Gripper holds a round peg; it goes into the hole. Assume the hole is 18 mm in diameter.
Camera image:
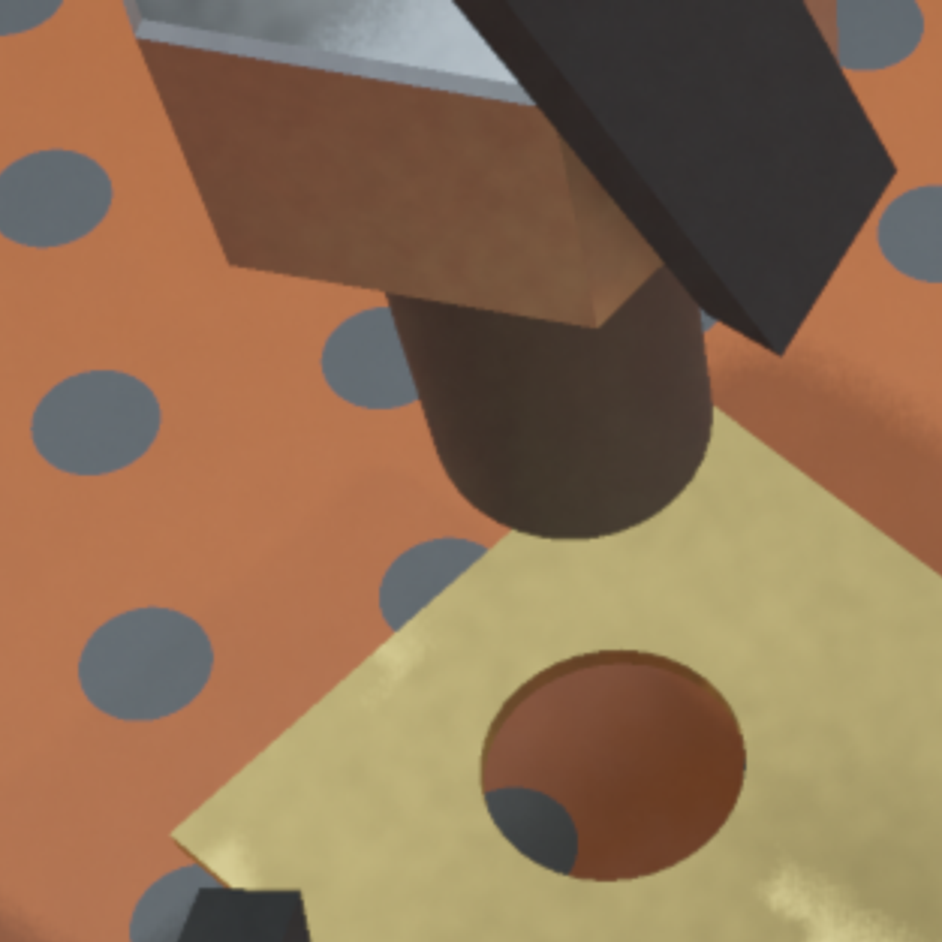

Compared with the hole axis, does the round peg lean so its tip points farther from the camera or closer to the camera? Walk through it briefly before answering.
If it were straight, the round peg would be seen about 37° from end-on
It's seen about 31° from end-on
Its rear end leans 37 - 31 = 6° closer to the camera, so its tip points farther from the camera
=> farther

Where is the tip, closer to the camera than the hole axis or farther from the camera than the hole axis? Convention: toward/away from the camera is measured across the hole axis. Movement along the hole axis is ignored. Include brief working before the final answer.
Tip at (572, 414), hole at (613, 763)
Gap along the axis ≈ 35.4 mm
Pushed straight in, it lands at (645, 729)
Its miss has a component of 25.9 px farther from the camera
Scale that way ≈ 12.79 px/mm
Offset = 25.9 / 12.79 = 2.0 mm
=> farther

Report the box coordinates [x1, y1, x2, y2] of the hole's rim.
[480, 649, 745, 881]

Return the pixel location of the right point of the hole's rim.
(742, 734)

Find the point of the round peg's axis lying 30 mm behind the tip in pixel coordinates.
(497, 85)

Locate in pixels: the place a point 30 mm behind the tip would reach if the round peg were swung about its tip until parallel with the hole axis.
(484, 28)

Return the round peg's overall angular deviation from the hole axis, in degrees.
6°
